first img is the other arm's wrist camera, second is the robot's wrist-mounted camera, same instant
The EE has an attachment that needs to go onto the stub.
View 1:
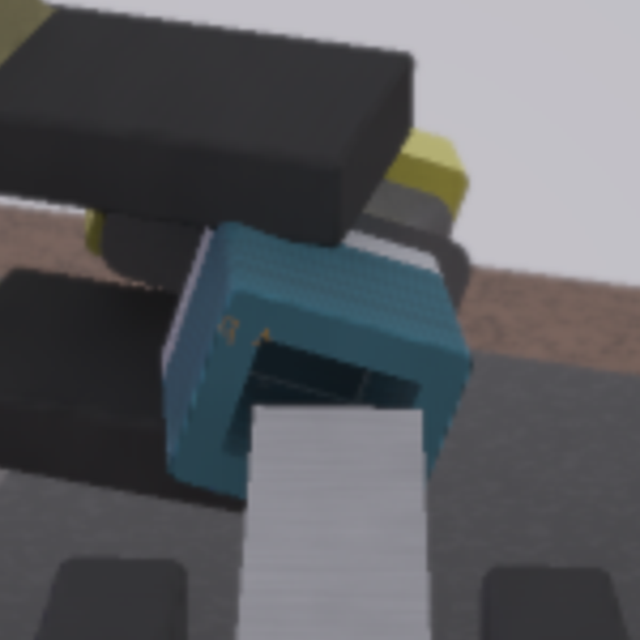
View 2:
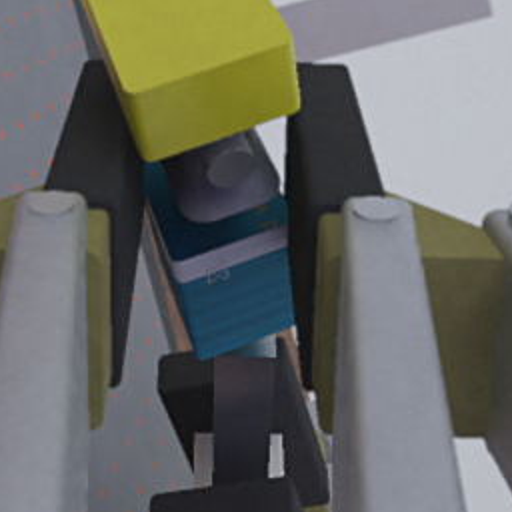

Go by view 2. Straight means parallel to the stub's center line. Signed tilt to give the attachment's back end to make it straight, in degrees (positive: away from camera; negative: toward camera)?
+6°
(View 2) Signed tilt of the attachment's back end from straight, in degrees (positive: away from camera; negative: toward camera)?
-6°
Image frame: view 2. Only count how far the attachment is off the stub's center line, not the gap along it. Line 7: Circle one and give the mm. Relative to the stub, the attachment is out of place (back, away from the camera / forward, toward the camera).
Forward, toward the camera, 1 mm
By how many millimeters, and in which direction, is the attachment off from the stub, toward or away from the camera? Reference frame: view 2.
1 mm toward the camera
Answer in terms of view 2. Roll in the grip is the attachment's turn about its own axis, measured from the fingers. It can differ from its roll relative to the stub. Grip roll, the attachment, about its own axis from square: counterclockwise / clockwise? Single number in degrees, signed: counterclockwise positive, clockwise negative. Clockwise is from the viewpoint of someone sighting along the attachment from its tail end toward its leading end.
19
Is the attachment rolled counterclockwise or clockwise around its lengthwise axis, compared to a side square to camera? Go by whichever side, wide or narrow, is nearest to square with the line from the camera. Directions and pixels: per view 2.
Counterclockwise
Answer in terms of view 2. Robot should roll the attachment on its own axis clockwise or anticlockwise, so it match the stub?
clockwise
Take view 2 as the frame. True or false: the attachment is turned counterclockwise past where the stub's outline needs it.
True
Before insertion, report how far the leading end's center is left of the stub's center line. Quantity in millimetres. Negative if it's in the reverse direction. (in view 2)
2
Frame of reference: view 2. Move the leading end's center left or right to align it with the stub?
Right
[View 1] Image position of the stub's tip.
[337, 460]
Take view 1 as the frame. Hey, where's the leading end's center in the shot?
[320, 418]
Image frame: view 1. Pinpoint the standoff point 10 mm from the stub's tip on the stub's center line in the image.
[338, 388]
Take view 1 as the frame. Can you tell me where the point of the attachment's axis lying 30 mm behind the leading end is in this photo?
[291, 280]
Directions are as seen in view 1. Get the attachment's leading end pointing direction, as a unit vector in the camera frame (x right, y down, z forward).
[0.08, 0.41, -0.91]
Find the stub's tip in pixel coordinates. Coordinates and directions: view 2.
[244, 323]
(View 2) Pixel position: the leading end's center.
[231, 287]
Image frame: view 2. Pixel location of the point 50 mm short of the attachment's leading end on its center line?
[178, 32]
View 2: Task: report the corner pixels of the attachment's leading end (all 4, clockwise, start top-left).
[158, 256], [261, 219], [309, 321], [197, 363]
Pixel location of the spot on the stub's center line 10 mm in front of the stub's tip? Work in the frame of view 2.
[246, 277]
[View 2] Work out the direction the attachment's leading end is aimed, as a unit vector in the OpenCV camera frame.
[0.14, 0.77, 0.62]
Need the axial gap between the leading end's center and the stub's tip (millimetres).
9 mm
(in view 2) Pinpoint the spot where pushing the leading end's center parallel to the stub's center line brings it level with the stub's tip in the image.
[229, 330]
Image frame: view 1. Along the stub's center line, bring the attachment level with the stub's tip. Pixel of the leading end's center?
[318, 485]
